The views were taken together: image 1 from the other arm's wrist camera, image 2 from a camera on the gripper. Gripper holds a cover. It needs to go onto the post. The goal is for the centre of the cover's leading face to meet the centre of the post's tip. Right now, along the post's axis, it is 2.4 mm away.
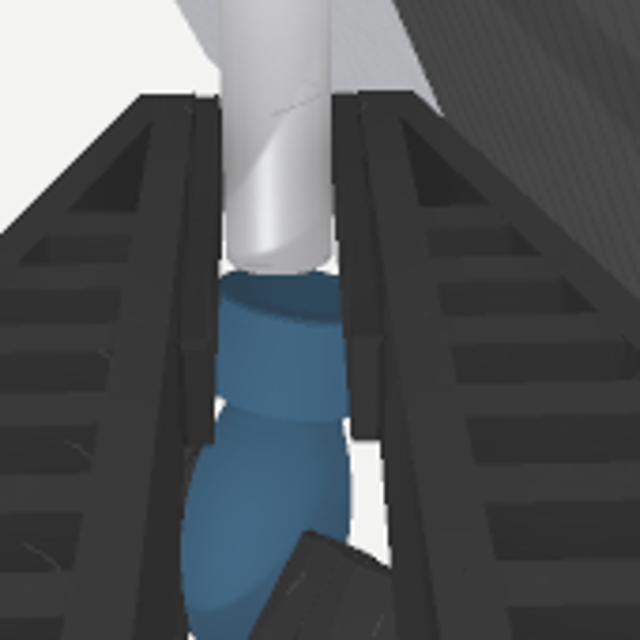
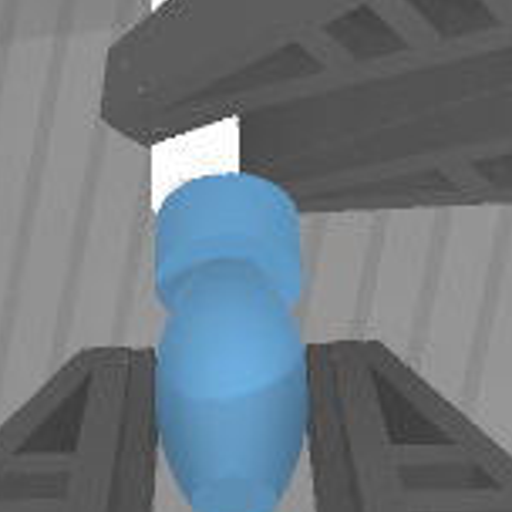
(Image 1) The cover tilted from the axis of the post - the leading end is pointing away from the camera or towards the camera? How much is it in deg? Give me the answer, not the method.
7 deg away

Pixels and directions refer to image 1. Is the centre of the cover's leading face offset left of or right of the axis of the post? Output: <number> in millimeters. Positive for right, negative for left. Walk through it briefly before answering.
Leading end at [301, 292], post at [279, 253]
Gap along the axis ≈ 2.4 mm
Pushed straight on, it lands at [301, 265]
Its miss has a component of 22.0 px right
Scale that way ≈ 12.22 px/mm
Offset = 22.0 / 12.22 = 1.8 mm
So: 1.8

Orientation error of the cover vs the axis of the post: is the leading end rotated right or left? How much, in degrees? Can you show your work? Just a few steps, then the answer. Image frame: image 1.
Leading end at [301, 292]
20 mm back along its center line: [267, 518]
If it were straight, that would be at [304, 507]
The difference has a component of 37.1 px left
At about 11.86 px/mm, that's 37.1 / 11.86 = 3.1 mm
Its back end leans asin(3.1 / 20) = 9° that way, so its leading end points right
So: 9 deg right

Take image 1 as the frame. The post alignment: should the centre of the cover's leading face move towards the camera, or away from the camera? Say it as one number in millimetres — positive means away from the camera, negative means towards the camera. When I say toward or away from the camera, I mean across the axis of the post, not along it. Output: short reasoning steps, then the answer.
Image 1: leading end at [301, 292], post at [279, 253]
Image 2: leading end at [227, 221], post at [195, 202]
Let g be the gap along the axis, d the offset away from image 1's camera, and s the offset to the right in image 1
s ≈ 1.8 mm
In image 1 it looks 3.2 mm out along the axis: 0.92 g - 0.4 d = 3.2
In image 2 it looks 3.1 mm across the axis (right is positive): -0.79 d + 0.61 s = 3.1
Solving: g = 2.4 mm, d = -2.5 mm
So: 2.5
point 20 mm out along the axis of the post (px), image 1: [283, 467]
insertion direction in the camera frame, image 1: [-0.01, -0.95, -0.31]
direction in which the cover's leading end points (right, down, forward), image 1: [0.14, -0.97, -0.19]
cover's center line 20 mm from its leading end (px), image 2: [231, 380]
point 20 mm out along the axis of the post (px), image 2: [197, 381]
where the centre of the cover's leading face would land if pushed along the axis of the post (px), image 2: [226, 201]
